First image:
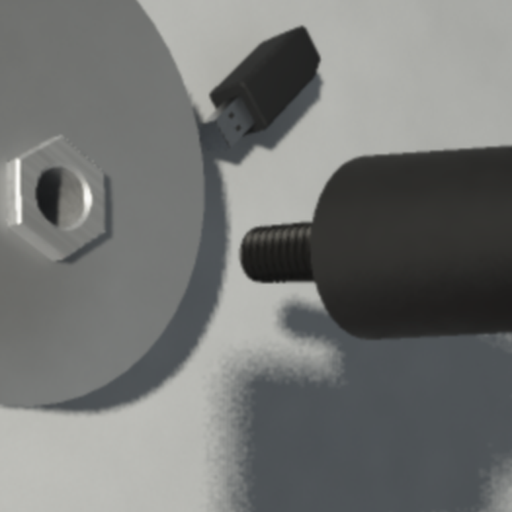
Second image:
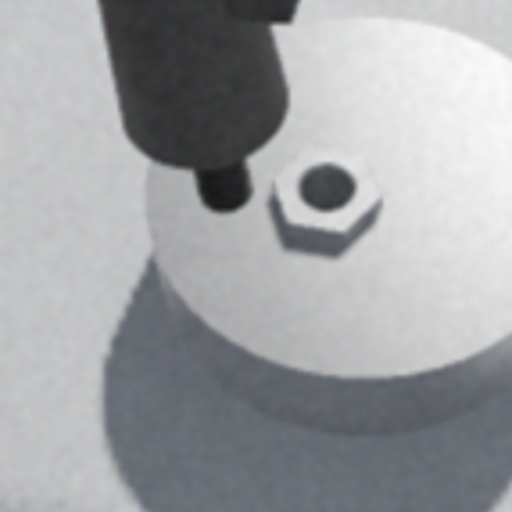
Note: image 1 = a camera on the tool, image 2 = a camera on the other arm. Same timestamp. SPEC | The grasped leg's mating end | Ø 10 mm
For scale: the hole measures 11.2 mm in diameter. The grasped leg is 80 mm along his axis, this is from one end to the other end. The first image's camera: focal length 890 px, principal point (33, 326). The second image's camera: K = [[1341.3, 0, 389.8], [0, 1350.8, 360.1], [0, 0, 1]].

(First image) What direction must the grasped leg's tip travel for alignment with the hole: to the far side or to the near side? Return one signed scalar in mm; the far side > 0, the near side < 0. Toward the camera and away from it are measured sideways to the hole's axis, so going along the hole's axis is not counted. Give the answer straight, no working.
-19.7
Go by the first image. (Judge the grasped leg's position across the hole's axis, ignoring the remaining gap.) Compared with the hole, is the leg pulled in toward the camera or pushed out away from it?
Pushed out
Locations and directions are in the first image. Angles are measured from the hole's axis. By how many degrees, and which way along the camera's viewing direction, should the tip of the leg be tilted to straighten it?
3° toward the camera
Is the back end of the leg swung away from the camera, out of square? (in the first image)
No
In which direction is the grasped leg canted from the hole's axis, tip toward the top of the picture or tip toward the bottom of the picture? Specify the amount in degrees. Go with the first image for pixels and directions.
up, 3 deg
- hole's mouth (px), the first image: (63, 196)
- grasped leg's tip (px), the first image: (258, 255)
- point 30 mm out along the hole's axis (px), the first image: (178, 164)
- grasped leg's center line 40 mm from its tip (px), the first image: (480, 241)
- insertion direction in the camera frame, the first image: [-0.56, 0.04, 0.82]
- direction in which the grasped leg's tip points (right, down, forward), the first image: [-0.54, -0.02, 0.84]
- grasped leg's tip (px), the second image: (226, 193)
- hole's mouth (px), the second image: (326, 187)
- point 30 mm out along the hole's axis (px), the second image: (321, 88)
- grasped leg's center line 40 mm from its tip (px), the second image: (186, 26)
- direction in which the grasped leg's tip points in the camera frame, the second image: [0.05, 0.53, 0.85]
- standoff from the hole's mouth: 25.3 mm
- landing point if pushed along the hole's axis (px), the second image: (238, 272)
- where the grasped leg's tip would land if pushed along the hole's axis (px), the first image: (158, 269)
